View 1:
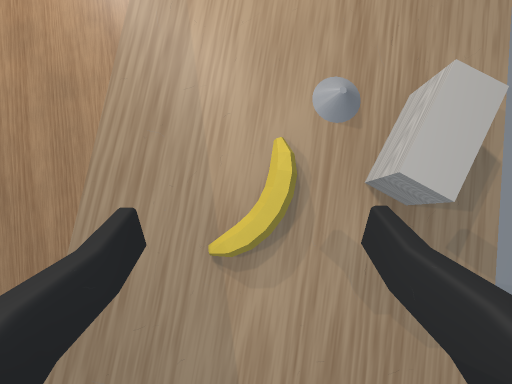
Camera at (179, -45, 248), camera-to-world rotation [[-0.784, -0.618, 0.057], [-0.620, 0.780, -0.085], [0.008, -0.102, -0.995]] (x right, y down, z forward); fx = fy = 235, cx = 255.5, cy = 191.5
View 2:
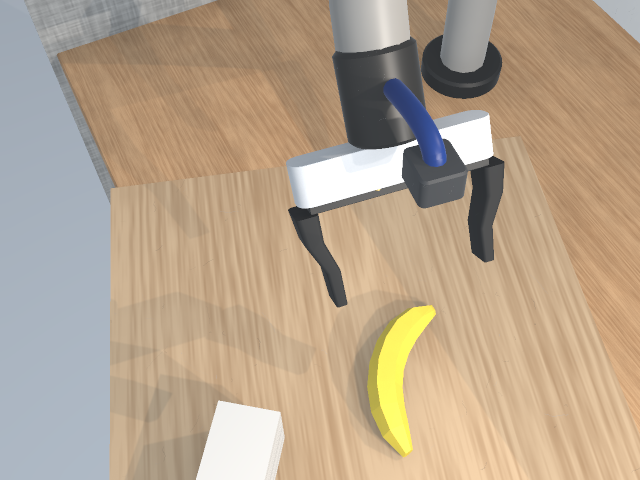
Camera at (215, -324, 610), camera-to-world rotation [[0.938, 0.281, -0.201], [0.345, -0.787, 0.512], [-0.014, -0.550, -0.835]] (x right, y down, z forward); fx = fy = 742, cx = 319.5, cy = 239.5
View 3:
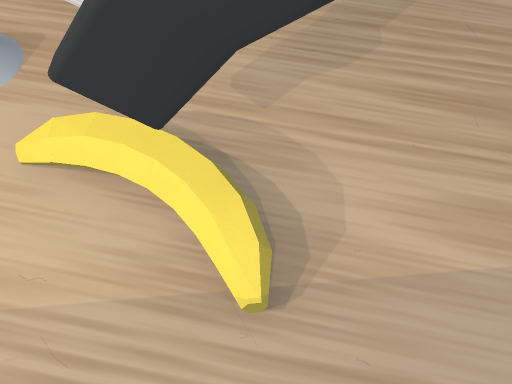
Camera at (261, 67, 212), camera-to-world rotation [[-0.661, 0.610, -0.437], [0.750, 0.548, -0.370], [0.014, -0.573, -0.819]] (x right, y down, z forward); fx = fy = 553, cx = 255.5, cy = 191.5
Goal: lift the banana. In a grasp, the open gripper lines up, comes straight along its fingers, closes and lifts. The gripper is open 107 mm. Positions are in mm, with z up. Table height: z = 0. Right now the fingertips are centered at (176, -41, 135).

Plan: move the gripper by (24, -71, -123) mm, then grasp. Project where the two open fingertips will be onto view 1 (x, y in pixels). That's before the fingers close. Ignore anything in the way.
(226, 152) and (330, 152)

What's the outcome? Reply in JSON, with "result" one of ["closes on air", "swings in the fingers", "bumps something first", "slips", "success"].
{"result": "success"}

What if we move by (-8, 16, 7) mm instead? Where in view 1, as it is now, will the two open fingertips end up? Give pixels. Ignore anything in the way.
(122, 271) and (367, 268)

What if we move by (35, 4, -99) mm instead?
(162, 202) and (280, 201)

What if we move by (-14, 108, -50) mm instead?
(84, 370) and (250, 368)

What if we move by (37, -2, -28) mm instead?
(120, 185) and (297, 183)

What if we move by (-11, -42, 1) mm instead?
(215, 174) and (435, 173)

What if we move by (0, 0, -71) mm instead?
(185, 223) and (322, 222)

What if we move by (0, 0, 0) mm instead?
(142, 228) and (365, 226)

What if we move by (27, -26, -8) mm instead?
(142, 157) and (346, 155)
